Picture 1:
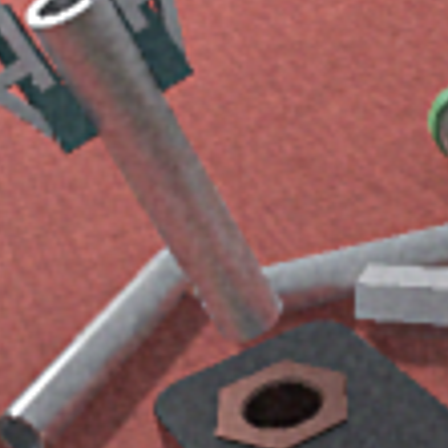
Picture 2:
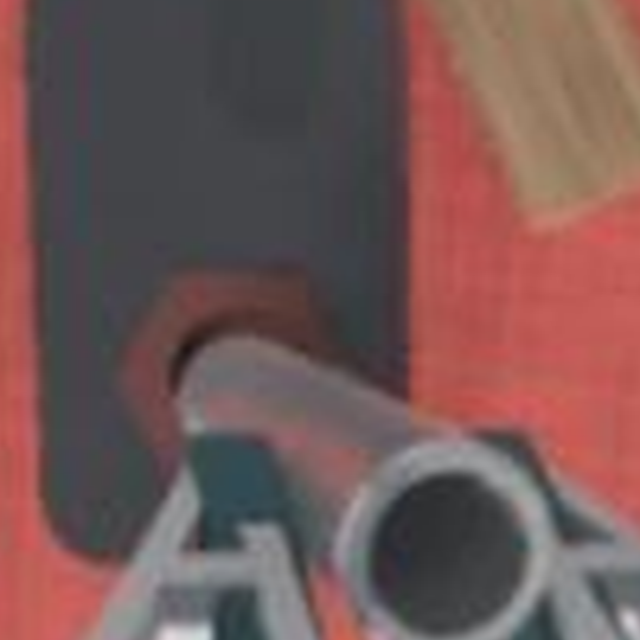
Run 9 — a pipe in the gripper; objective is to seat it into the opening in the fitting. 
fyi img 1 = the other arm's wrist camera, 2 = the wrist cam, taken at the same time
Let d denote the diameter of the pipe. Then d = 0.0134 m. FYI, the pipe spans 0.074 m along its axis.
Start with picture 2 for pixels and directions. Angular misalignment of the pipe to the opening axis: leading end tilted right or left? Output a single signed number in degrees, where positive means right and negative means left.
-16
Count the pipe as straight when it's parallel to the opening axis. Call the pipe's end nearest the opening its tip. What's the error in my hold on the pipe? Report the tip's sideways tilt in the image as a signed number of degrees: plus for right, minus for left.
-16°
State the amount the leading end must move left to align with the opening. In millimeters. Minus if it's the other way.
3.4
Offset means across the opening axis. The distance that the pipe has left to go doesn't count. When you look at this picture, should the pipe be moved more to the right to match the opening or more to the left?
left
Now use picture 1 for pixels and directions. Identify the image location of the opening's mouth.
(282, 403)
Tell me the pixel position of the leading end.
(250, 316)
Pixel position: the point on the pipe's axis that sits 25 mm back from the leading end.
(195, 223)
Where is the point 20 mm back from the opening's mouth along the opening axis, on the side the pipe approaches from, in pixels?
(267, 323)
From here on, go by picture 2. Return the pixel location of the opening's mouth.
(235, 378)
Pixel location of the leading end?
(240, 397)
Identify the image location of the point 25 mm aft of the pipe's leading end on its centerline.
(286, 431)
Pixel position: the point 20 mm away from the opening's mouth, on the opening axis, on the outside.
(213, 398)
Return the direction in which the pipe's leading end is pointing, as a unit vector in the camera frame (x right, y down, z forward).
[0.00, -0.16, 0.99]
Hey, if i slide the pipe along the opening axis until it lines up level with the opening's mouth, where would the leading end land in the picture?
(263, 373)
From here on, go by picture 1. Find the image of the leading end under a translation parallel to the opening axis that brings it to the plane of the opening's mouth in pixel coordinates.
(269, 411)
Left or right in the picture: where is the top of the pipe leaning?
Left
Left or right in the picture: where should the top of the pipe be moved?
Right
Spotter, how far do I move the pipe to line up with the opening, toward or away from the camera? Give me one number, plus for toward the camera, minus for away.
-1.9 mm
